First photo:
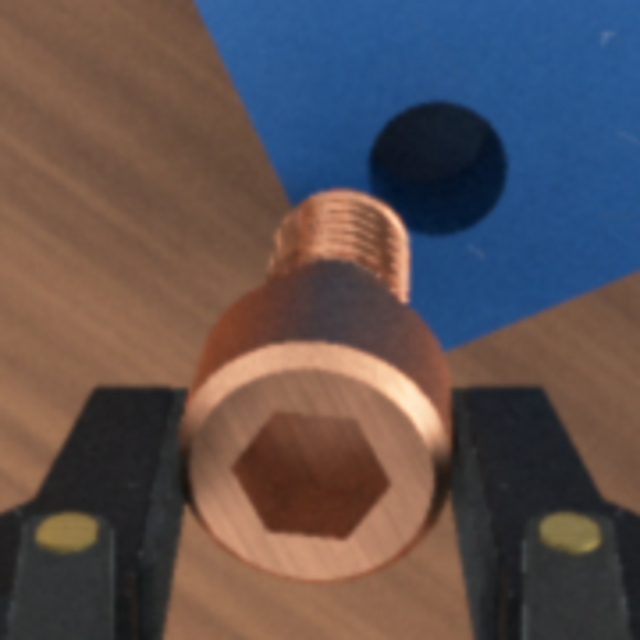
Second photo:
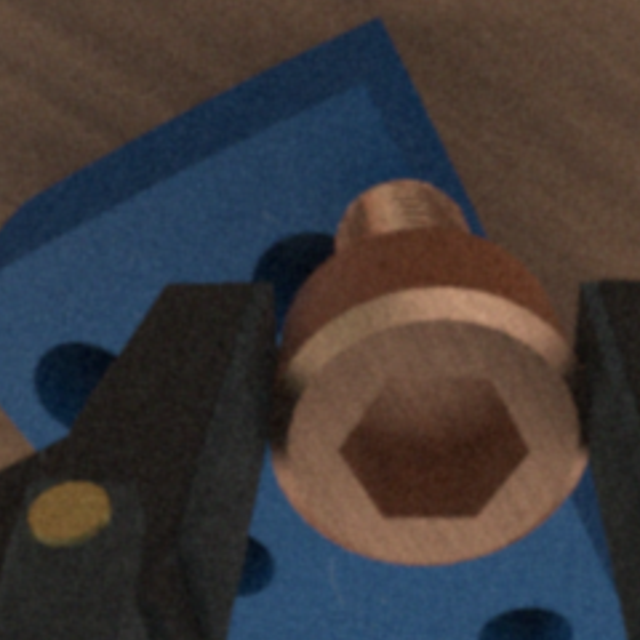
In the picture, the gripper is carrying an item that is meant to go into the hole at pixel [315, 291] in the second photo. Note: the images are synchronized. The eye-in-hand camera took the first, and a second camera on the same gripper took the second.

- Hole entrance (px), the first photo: (437, 169)
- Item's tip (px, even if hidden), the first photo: (342, 248)
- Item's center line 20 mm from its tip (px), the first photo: (330, 334)
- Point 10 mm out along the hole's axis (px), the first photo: (444, 196)
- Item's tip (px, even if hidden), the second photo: (402, 241)
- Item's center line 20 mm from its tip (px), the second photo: (413, 311)
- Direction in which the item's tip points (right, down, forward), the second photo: [-0.08, -0.47, 0.88]
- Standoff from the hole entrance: 3.6 mm
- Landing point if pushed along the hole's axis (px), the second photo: (403, 228)
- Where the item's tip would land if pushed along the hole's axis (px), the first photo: (342, 238)
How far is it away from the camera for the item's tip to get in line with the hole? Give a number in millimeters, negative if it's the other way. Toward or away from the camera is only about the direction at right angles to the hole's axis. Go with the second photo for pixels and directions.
10.3
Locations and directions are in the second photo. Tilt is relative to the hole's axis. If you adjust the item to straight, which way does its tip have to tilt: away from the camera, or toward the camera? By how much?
Toward the camera, 6 degrees
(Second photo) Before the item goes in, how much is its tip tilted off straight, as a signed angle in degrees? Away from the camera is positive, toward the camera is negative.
+6°
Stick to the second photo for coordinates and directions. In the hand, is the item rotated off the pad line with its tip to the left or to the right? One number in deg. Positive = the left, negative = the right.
4
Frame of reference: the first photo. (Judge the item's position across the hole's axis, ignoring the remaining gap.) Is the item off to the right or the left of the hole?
It's off to the left.
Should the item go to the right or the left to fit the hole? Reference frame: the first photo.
It should go to the right.
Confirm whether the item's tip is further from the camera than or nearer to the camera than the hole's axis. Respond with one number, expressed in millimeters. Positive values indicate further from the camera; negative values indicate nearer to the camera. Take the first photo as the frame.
6.8
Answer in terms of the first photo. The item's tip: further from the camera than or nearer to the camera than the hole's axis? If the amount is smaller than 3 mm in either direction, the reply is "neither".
Further
